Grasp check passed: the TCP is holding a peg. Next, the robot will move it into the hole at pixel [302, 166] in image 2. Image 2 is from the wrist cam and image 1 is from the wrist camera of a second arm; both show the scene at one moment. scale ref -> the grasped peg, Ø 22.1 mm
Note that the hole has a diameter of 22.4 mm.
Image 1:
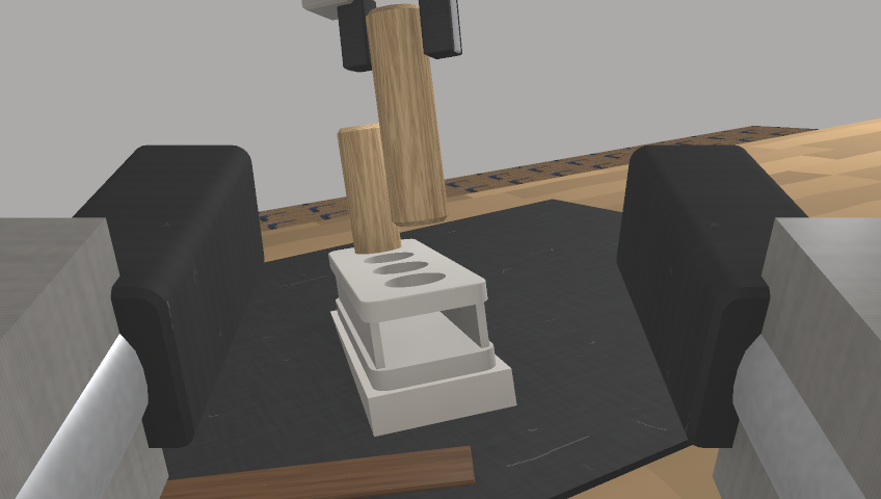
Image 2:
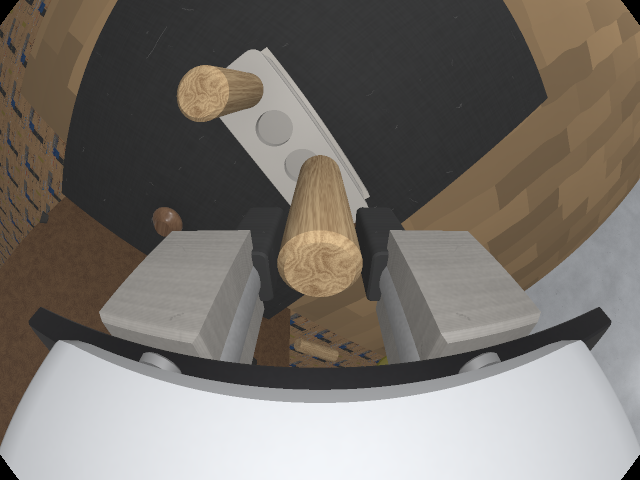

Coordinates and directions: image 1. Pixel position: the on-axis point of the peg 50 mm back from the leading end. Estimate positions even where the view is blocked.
(404, 93)

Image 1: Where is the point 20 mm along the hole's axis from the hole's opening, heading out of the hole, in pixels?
(393, 218)

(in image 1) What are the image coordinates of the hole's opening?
(400, 267)

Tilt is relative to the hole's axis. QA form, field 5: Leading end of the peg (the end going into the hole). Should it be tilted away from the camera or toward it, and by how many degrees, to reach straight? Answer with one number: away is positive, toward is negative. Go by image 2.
-2°

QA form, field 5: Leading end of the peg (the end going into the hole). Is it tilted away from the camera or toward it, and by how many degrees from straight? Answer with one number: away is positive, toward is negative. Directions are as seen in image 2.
2°

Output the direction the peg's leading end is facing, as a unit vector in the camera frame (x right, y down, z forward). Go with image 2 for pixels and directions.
[0.00, -0.55, 0.84]

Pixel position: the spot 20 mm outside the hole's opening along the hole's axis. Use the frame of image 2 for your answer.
(299, 177)

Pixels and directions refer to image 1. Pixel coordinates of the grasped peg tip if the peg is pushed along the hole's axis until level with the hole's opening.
(426, 265)

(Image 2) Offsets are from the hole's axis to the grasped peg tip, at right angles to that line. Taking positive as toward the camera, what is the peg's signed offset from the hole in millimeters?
+2.2 mm

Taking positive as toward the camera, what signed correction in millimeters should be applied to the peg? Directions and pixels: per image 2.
-2.2 mm

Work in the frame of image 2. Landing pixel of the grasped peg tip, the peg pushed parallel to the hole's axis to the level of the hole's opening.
(320, 164)

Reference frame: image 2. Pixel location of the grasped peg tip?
(320, 173)

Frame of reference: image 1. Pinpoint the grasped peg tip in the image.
(420, 223)

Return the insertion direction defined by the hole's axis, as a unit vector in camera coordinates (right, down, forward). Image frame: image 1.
[0.13, 0.98, 0.16]
